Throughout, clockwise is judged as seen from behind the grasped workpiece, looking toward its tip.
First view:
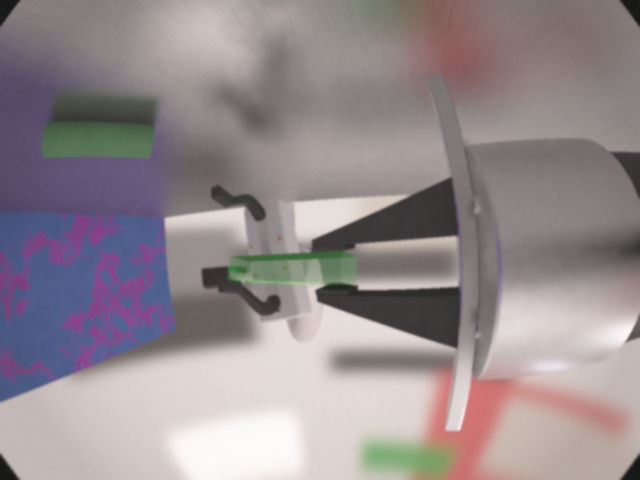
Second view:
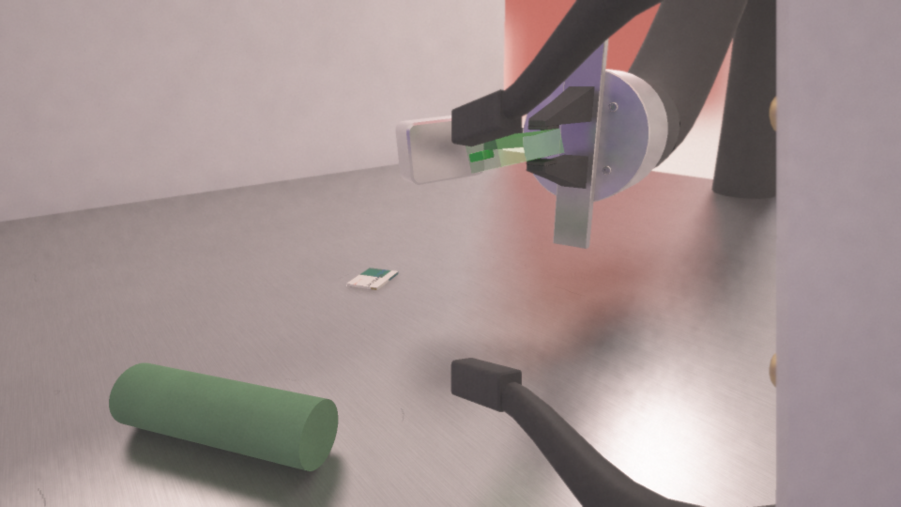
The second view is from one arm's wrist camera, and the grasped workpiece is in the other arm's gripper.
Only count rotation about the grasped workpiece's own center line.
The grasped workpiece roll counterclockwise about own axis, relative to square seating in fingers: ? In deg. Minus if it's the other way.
-16
